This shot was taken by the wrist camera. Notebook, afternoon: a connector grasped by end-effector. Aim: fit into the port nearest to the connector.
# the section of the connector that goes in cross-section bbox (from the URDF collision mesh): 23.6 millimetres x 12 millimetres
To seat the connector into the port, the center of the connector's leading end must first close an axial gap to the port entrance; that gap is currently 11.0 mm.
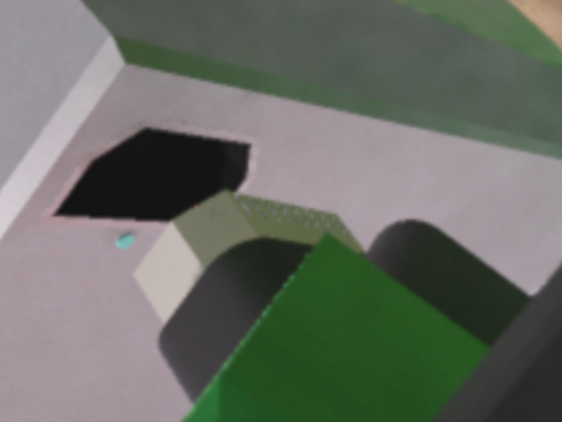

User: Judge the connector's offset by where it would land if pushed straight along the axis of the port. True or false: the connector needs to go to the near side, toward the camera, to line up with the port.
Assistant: True
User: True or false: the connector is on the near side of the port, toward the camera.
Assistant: False
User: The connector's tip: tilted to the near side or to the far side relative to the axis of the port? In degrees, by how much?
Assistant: Far side, 9°
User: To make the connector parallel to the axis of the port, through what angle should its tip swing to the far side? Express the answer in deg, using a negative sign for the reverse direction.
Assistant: -9
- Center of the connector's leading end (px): (251, 242)
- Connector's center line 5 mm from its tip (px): (273, 273)
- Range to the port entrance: 14.0 cm
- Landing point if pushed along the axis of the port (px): (193, 176)
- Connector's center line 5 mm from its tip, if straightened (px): (279, 274)
